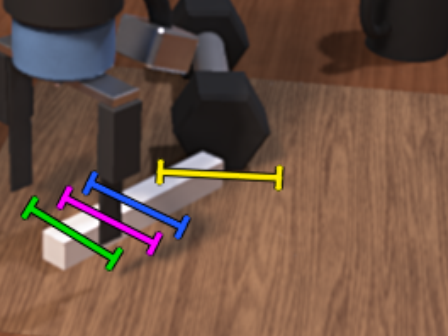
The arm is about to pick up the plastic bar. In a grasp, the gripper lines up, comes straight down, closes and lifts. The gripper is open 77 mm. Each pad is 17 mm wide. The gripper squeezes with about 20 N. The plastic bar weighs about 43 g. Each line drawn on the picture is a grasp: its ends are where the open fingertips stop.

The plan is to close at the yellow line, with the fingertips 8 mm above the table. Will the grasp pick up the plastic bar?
No
